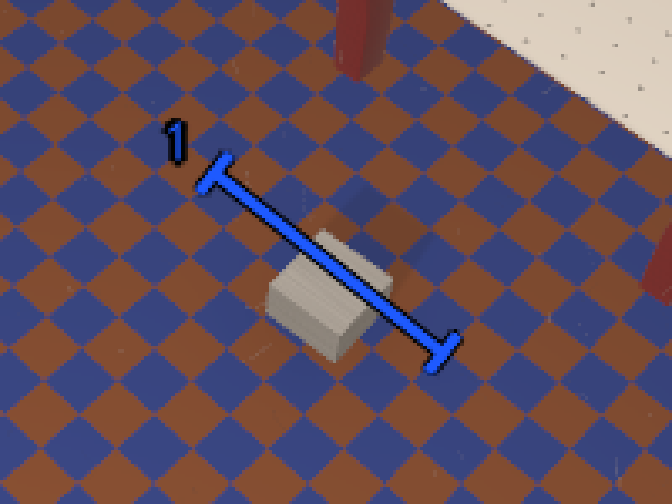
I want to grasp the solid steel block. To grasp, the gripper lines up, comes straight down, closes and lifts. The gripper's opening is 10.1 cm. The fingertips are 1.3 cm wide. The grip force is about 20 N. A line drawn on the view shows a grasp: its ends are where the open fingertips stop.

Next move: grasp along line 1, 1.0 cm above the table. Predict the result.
It's held firmly, and lifts cleanly.
